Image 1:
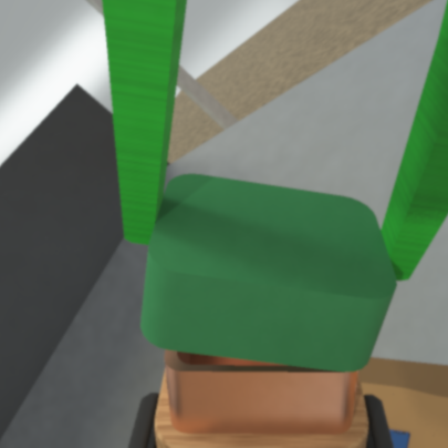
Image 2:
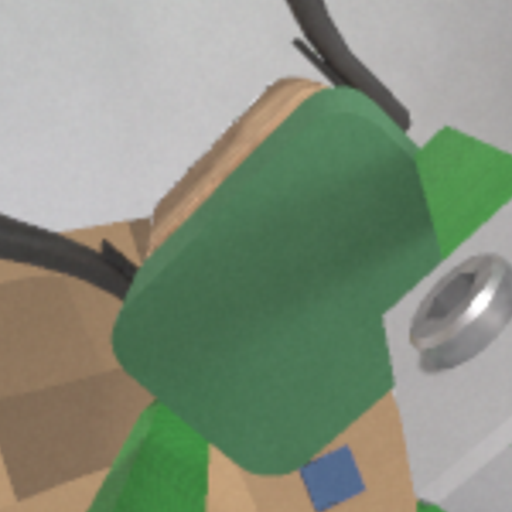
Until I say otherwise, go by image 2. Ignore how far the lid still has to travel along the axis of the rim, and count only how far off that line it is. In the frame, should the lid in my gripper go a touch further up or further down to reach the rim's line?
down

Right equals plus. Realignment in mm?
2 mm

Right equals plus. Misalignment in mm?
-2 mm

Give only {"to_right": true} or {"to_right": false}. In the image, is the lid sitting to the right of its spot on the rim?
{"to_right": false}

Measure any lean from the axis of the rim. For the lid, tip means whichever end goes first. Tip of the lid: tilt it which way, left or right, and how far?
7° to the left

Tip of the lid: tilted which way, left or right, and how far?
7° to the right

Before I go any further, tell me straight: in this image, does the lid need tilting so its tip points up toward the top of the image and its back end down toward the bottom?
No
